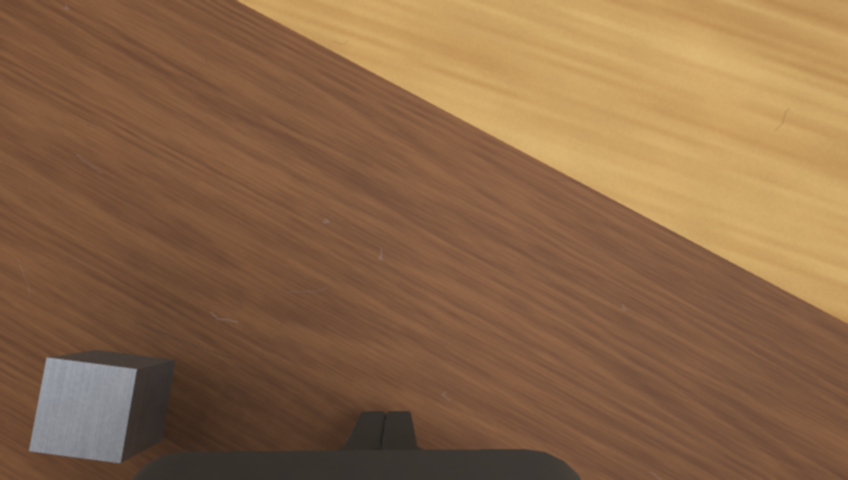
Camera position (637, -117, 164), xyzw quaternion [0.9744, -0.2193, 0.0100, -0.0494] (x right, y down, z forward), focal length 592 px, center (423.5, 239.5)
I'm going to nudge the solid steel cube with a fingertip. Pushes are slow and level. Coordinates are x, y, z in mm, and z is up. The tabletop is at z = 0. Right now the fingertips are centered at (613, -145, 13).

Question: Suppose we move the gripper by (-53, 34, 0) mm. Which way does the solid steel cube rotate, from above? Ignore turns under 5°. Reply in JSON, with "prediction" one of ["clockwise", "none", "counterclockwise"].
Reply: {"prediction": "none"}
